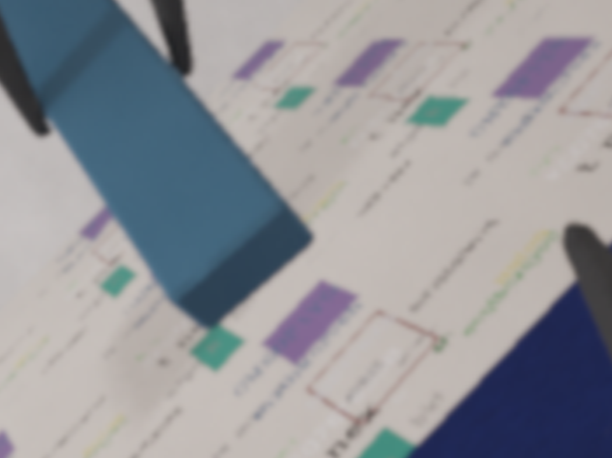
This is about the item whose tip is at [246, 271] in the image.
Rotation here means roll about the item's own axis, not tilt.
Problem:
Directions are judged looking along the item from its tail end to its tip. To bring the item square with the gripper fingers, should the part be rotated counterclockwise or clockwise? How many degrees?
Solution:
Counterclockwise, 20 degrees
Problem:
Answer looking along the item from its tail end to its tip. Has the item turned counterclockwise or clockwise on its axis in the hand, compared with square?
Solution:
Clockwise
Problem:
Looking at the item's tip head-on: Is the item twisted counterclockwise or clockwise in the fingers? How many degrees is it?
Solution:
Counterclockwise, 20 degrees
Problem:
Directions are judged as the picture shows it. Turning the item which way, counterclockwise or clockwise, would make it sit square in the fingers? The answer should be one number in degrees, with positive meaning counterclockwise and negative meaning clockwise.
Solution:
-20
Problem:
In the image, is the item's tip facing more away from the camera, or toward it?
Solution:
Toward
